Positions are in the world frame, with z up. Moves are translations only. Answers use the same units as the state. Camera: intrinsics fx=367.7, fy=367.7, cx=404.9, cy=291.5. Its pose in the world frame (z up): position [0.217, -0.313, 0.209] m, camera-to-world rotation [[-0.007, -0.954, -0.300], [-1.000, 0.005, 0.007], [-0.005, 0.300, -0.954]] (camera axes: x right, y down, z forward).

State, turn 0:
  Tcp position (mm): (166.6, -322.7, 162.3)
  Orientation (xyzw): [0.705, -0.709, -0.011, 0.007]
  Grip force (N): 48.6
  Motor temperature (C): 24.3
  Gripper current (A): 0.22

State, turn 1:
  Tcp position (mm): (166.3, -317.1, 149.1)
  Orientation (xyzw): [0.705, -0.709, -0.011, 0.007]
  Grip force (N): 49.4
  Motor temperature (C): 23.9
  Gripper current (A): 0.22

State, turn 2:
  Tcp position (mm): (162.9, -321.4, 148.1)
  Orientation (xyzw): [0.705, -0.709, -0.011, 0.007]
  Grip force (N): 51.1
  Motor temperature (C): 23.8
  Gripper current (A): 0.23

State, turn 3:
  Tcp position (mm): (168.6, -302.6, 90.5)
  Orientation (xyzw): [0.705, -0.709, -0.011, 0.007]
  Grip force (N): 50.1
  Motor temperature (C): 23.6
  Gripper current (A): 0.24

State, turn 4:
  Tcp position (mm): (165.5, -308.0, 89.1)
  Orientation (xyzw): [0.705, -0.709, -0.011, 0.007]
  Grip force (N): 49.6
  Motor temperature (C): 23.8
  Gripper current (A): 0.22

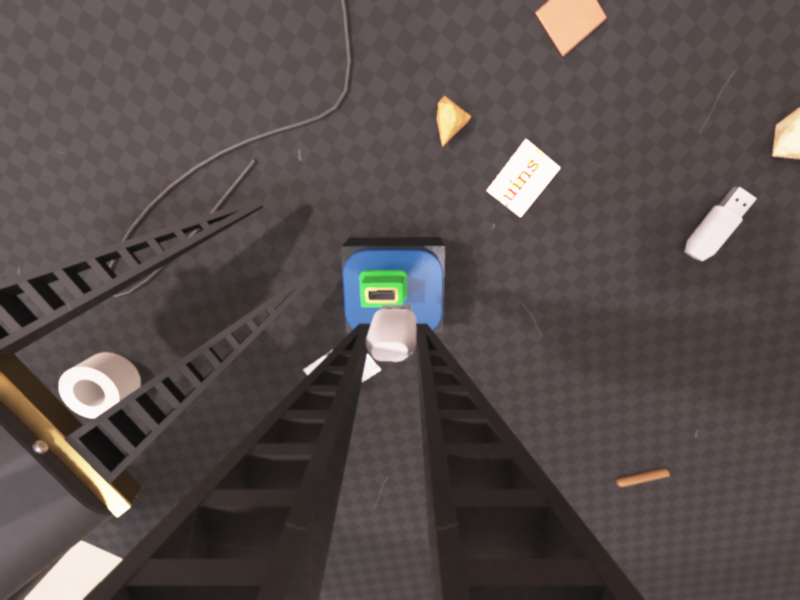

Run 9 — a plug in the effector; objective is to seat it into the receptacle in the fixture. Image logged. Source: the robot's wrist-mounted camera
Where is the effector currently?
(165.5, -308.0, 89.1)
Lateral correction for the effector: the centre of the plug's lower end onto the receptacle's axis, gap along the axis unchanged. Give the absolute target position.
(165.0, -300.6, 89.1)
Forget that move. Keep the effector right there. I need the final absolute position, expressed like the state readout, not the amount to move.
(165.5, -308.0, 89.1)
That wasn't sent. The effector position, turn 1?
(166.3, -317.1, 149.1)
